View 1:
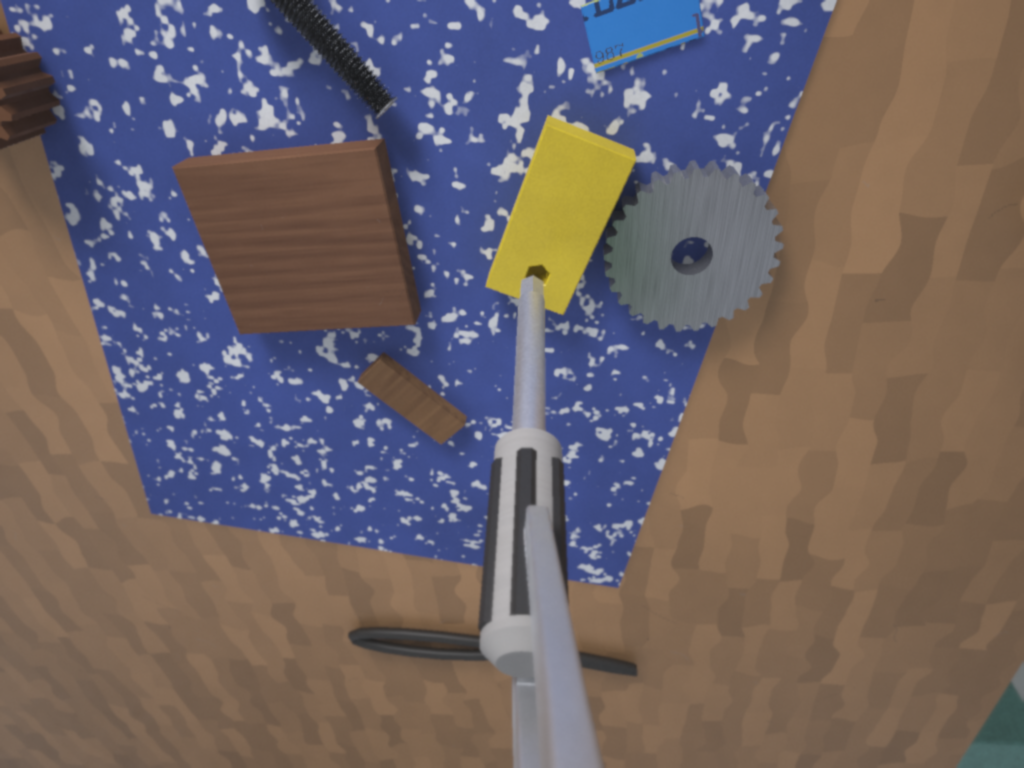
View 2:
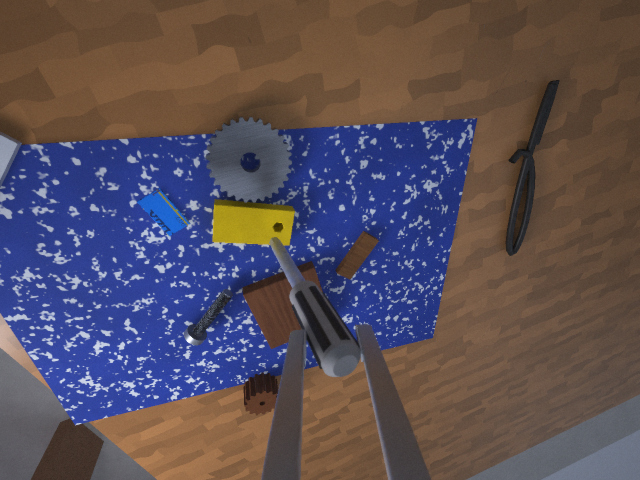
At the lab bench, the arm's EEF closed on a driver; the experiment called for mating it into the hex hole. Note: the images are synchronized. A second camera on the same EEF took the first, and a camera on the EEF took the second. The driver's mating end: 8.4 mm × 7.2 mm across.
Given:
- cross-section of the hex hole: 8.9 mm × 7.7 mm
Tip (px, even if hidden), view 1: (532,285)
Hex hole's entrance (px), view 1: (537,276)
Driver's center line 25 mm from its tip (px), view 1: (531,330)
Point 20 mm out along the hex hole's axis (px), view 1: (534,301)
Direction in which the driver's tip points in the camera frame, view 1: [0.04, -0.65, 0.76]
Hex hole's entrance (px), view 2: (278,227)
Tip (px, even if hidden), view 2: (274,241)
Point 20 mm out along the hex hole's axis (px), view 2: (282,238)
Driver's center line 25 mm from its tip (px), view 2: (282,255)
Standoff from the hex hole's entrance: 20.5 mm
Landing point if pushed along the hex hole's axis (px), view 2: (271,230)
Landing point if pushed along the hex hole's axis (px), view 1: (535,259)
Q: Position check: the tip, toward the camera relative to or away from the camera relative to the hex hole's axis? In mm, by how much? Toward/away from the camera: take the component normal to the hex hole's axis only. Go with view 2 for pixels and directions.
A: 0.5 mm away
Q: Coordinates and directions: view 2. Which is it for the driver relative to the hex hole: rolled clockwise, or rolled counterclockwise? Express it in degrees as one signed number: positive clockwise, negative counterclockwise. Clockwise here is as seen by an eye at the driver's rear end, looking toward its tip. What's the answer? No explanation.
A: -15
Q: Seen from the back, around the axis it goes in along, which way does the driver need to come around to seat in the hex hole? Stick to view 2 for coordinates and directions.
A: Clockwise
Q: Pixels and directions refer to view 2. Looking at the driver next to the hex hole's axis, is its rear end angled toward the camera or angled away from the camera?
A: Toward
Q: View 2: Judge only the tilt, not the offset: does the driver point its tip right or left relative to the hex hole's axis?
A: Left
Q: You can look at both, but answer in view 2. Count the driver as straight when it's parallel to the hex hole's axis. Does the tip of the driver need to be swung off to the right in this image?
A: Yes.
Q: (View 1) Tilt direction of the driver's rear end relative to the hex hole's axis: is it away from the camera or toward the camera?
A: Away
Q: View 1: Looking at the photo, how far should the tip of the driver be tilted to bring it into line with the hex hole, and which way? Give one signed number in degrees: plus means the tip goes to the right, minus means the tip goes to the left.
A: 3°
